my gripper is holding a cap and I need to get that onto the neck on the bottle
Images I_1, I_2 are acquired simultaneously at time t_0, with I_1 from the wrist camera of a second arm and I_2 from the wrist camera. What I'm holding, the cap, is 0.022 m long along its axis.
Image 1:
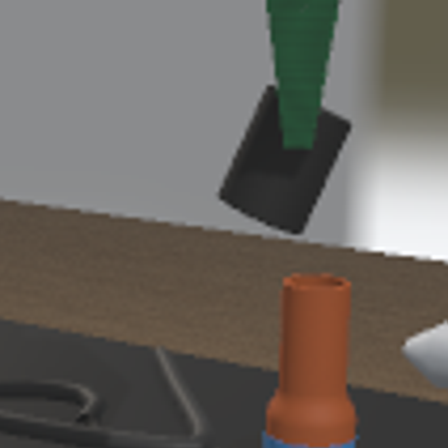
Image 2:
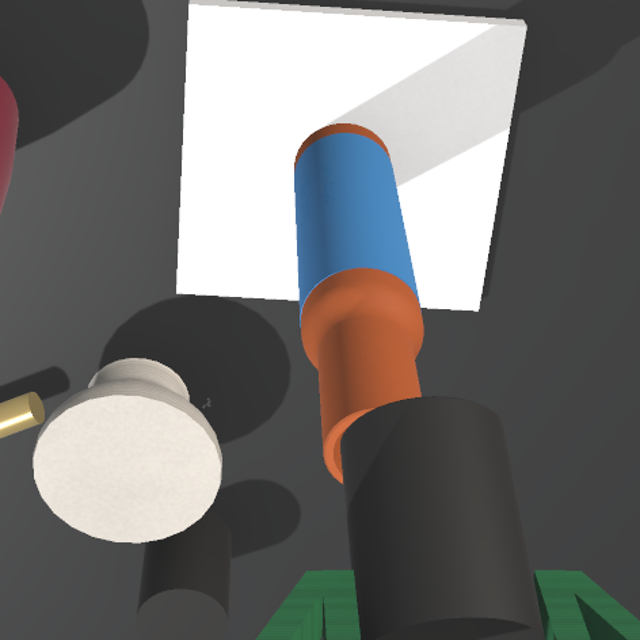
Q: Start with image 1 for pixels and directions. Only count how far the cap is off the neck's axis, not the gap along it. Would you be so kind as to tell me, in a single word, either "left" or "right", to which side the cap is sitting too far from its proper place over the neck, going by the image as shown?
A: left
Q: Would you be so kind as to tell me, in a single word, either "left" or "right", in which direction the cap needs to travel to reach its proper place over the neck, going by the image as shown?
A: right
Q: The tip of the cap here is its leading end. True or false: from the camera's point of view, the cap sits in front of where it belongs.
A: False
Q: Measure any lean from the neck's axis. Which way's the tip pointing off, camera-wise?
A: Toward the camera.
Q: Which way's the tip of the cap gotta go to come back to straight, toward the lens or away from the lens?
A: Away
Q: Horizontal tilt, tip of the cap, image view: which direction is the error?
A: Left
